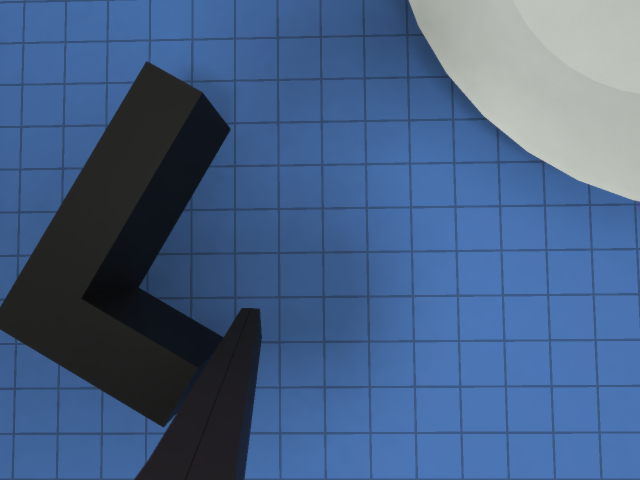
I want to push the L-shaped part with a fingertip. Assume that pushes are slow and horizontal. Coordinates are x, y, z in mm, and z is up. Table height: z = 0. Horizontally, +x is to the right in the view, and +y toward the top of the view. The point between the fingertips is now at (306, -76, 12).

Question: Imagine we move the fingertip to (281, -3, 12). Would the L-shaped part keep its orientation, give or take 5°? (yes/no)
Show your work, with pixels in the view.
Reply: The push goes from (253, 320) to (187, 120).
In the view, it goes mostly up.
The center of mass is at (134, 253). Projected to the push's height, it's at (139, 253).
The push's line passes right of the center of mass.
Pushing up, right of the center of mass, turns it counterclockwise.
Answer: no
